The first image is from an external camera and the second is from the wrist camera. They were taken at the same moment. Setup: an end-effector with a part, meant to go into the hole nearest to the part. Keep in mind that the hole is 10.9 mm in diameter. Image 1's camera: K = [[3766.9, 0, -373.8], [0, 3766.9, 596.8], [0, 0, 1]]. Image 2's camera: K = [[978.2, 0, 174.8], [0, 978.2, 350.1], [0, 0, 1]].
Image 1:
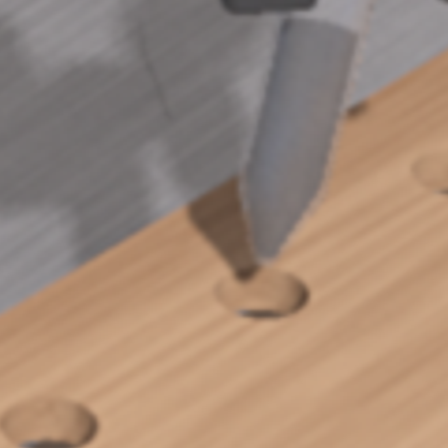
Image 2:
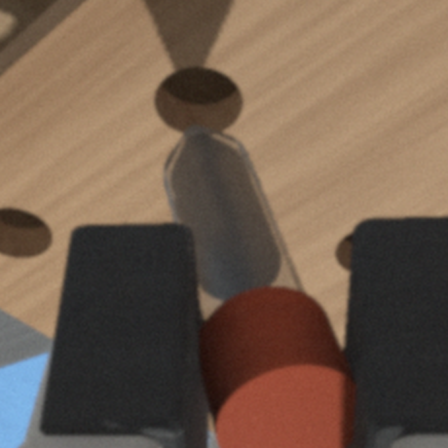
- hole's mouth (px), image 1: (261, 293)
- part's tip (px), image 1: (263, 262)
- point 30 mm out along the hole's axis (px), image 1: (278, 66)
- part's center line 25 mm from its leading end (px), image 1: (314, 52)
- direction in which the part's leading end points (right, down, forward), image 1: [-0.16, 0.91, 0.39]
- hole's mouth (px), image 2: (198, 102)
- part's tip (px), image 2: (194, 134)
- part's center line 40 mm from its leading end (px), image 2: (264, 345)
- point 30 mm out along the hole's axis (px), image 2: (185, 297)
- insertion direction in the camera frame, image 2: [0.06, -0.82, 0.57]
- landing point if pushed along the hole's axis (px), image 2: (196, 108)
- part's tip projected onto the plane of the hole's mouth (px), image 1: (260, 297)
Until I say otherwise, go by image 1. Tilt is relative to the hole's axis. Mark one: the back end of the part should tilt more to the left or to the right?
left
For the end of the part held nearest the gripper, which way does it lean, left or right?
right
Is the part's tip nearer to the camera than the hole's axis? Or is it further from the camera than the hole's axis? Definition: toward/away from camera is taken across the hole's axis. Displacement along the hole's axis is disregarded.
nearer
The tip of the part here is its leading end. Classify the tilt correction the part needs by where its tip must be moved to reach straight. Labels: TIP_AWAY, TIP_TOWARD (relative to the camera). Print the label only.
TIP_AWAY
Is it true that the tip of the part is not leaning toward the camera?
No
